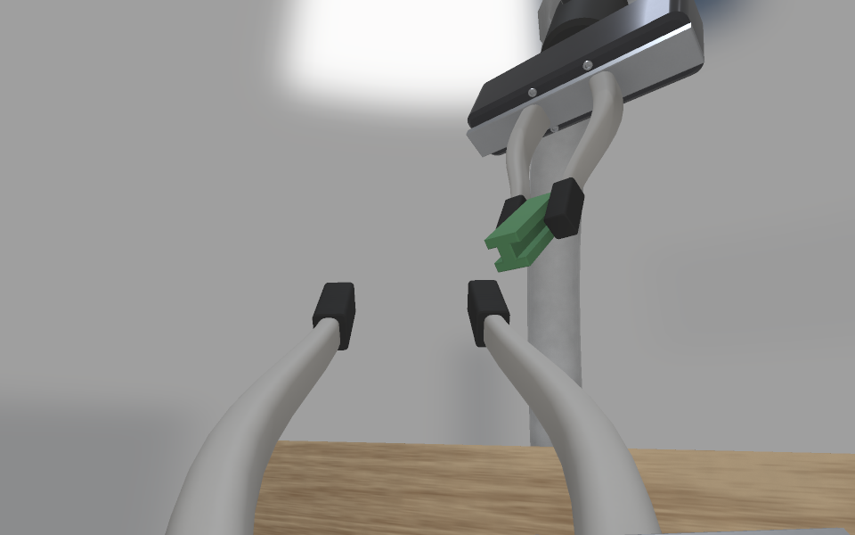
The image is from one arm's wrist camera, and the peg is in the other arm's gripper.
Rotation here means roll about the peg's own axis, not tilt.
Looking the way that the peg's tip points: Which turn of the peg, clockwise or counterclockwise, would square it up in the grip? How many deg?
1° clockwise
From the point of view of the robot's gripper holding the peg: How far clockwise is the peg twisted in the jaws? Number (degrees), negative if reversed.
-1
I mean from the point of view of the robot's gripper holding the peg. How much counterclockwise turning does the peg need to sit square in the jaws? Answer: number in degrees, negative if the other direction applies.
-1
